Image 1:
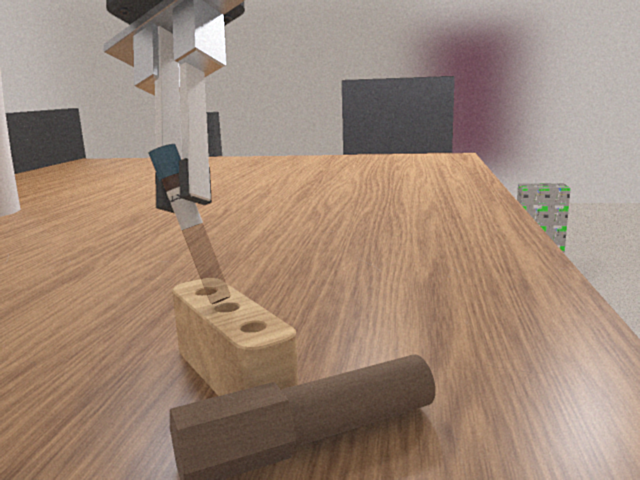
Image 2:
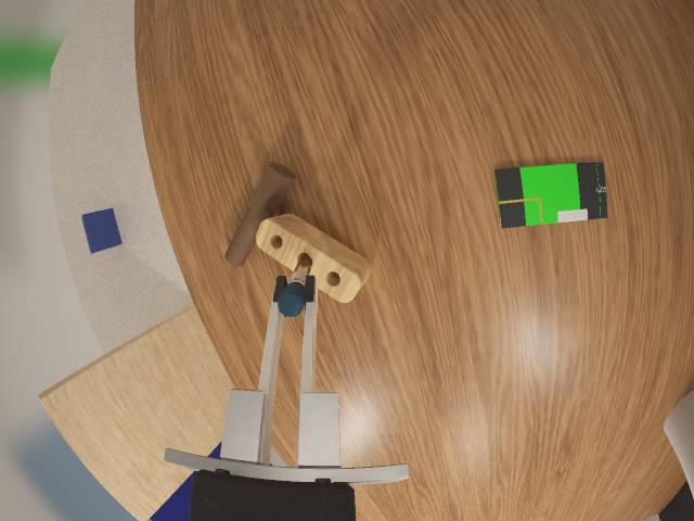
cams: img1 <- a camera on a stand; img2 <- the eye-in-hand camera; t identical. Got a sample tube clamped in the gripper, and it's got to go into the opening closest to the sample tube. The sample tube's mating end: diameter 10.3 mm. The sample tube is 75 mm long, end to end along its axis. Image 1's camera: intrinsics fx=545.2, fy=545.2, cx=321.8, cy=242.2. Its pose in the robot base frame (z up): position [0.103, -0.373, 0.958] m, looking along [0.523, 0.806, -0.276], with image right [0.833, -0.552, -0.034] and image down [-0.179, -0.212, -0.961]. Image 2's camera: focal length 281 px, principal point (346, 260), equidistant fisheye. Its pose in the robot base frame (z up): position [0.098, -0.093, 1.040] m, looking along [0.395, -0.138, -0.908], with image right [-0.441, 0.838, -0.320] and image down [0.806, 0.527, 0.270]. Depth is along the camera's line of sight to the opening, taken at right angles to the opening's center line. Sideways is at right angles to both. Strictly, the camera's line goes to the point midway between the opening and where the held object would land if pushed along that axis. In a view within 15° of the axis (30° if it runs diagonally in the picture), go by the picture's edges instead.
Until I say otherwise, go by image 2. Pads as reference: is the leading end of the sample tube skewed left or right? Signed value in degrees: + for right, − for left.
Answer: 0.0
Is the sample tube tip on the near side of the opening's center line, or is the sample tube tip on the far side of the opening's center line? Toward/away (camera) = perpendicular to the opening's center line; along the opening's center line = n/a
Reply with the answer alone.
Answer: near side
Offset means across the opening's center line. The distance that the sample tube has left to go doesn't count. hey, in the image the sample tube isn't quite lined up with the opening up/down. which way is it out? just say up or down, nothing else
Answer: down
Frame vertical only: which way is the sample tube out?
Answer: Toward the bottom
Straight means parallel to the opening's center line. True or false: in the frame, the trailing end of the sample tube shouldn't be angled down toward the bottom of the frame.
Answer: True
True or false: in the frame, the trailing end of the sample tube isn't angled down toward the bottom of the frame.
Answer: False
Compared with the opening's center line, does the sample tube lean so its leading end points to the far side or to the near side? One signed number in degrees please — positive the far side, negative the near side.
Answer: 17.8
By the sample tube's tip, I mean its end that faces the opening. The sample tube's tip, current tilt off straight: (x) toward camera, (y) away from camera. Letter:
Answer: y
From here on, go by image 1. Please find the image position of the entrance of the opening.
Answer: (227, 307)
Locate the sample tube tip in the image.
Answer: (221, 300)
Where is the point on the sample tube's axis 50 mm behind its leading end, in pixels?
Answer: (182, 200)
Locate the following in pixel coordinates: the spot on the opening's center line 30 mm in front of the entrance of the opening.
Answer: (222, 245)
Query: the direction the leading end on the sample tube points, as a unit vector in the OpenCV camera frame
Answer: [0.34, 0.93, 0.09]
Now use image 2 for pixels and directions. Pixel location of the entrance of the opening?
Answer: (303, 259)
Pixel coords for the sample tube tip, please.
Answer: (305, 261)
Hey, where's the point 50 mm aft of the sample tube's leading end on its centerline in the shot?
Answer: (296, 286)
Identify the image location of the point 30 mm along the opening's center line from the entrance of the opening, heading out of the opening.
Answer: (282, 272)
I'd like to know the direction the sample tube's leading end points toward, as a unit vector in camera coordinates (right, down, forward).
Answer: [-0.04, -0.28, 0.96]
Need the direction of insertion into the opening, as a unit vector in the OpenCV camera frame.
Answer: [0.32, -0.27, 0.91]
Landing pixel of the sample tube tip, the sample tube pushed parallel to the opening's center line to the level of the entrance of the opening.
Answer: (307, 260)
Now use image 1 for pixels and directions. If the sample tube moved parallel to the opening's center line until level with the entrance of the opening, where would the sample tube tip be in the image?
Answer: (221, 306)
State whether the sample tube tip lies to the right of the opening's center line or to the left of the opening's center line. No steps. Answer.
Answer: left
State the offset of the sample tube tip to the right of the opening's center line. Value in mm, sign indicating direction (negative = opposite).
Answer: -2.6
